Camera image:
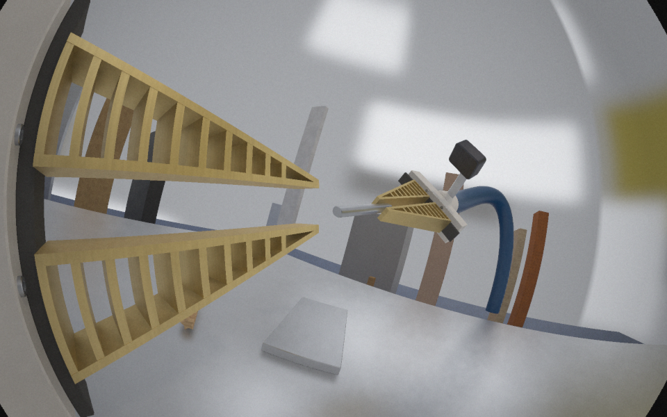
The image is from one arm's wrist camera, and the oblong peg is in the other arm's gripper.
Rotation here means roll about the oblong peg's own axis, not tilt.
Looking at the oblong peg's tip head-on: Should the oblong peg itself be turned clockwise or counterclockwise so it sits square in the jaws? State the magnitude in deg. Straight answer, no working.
25° clockwise
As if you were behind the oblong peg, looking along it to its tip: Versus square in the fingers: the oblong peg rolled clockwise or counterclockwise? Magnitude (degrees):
25° clockwise
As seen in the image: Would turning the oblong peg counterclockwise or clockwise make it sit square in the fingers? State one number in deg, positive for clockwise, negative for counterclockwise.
25
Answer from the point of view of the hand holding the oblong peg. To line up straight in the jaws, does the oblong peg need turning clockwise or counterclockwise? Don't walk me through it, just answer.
Counterclockwise
